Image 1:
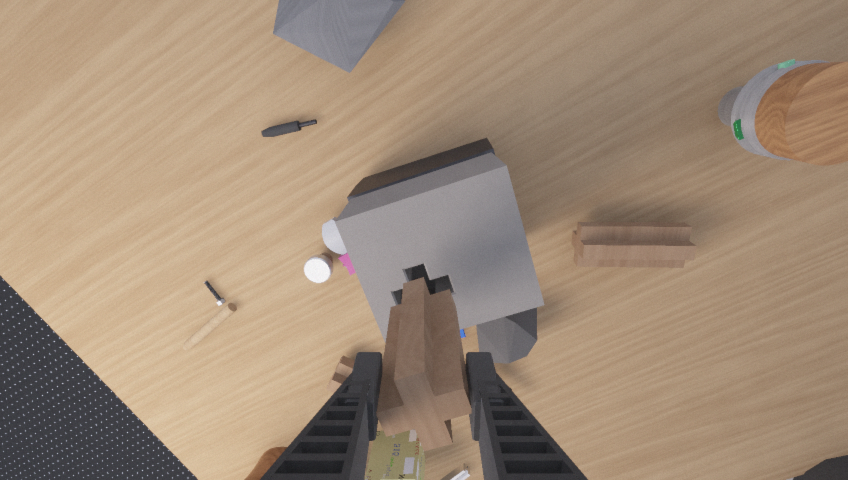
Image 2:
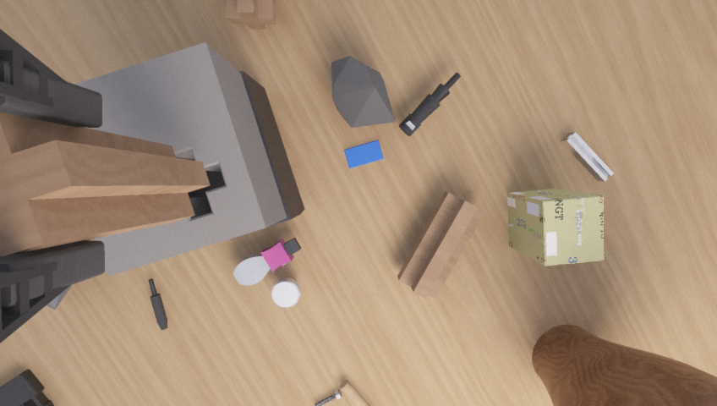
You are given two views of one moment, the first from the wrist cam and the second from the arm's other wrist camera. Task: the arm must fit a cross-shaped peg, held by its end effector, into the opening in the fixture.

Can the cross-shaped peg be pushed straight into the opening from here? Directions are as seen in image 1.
Yes. It's lined up and straight, so guide it straight in.
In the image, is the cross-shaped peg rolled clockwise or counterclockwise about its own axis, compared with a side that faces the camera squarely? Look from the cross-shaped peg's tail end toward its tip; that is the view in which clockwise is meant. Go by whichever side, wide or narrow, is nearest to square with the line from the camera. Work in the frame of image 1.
Counterclockwise
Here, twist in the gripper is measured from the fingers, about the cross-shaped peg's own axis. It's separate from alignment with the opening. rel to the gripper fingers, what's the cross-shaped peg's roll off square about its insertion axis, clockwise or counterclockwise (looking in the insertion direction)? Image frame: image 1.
counterclockwise
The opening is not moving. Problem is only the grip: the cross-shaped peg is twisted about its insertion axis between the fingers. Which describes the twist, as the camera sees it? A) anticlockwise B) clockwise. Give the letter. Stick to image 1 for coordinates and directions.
A
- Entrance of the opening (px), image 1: (423, 292)
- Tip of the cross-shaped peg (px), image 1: (423, 307)
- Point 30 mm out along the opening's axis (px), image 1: (423, 319)
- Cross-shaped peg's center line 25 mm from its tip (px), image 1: (423, 332)
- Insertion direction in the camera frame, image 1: [0.00, -0.32, 0.95]
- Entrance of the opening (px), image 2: (190, 184)
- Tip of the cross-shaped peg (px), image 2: (171, 184)
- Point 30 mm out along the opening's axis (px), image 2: (156, 184)
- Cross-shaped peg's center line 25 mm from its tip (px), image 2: (137, 184)
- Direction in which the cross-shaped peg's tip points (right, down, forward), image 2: [0.00, -0.05, 1.00]
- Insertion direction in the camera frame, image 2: [0.00, -0.06, 1.00]
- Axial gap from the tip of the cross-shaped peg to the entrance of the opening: 17.4 mm
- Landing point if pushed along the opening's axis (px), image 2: (190, 184)
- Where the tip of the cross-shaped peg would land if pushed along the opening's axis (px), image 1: (423, 292)
